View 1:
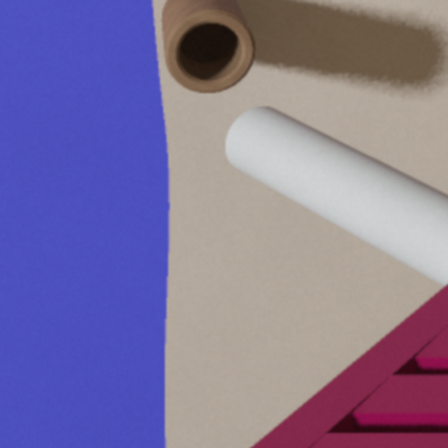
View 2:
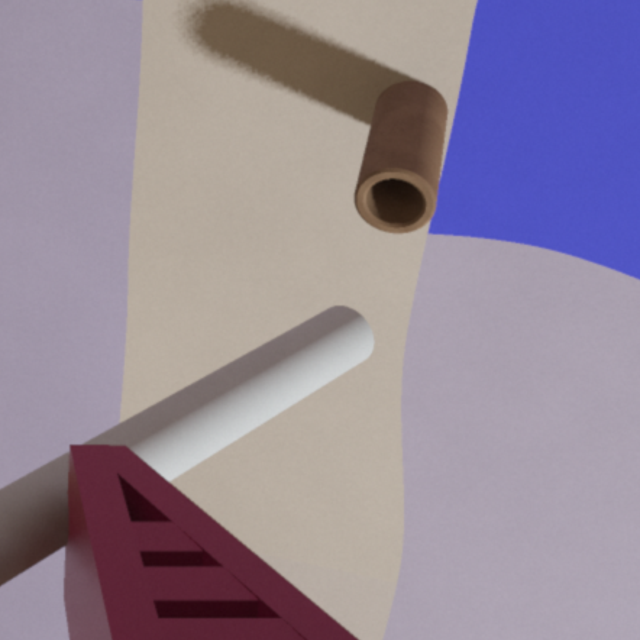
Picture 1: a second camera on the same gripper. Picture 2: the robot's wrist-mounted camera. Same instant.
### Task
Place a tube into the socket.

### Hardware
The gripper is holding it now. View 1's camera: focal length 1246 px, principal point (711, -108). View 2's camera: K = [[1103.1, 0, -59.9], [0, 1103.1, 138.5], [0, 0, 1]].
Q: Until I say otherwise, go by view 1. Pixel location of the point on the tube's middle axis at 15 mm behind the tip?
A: (346, 186)

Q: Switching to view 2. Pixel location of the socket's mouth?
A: (394, 202)

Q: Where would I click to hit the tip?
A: (346, 334)

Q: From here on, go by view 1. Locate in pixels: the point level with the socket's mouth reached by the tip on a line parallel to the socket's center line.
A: (233, 71)

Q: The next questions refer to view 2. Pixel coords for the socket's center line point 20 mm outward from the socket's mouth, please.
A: (378, 288)

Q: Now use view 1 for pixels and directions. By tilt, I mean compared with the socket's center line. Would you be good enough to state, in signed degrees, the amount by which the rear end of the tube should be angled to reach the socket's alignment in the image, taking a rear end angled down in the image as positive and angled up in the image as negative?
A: -7°

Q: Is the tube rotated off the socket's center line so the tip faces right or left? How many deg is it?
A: left, 26°

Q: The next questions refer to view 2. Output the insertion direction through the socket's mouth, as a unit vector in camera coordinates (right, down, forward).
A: [0.41, -0.47, 0.78]

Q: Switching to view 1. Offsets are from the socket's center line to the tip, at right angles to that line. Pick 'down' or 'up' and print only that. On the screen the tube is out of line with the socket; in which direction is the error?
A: down

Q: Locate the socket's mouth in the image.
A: (210, 52)

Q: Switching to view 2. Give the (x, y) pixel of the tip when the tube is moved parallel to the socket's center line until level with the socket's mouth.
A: (378, 182)

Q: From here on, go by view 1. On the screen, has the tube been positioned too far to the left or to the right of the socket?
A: It has been positioned too far to the right.

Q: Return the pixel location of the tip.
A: (256, 138)

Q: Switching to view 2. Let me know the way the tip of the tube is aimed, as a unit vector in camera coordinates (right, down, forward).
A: [0.77, -0.22, 0.60]
